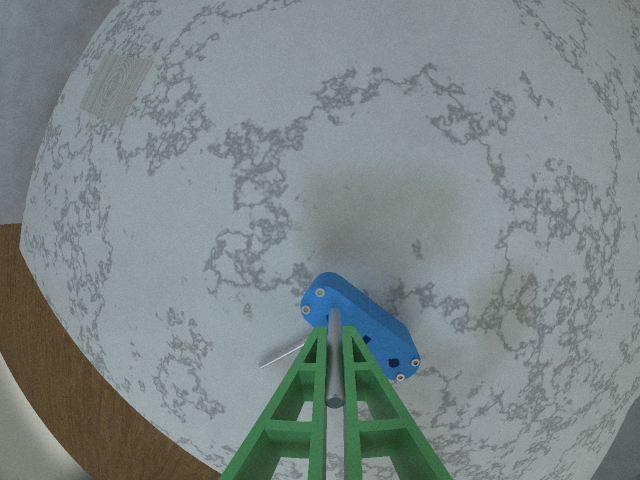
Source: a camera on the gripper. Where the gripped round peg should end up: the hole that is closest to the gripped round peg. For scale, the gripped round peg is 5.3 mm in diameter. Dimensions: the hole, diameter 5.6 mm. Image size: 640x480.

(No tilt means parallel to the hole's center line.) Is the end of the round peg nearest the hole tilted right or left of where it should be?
left
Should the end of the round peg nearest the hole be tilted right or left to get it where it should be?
right
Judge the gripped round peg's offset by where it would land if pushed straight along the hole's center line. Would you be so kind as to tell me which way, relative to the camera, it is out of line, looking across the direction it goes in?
Toward the camera
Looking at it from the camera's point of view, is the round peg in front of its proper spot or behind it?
front
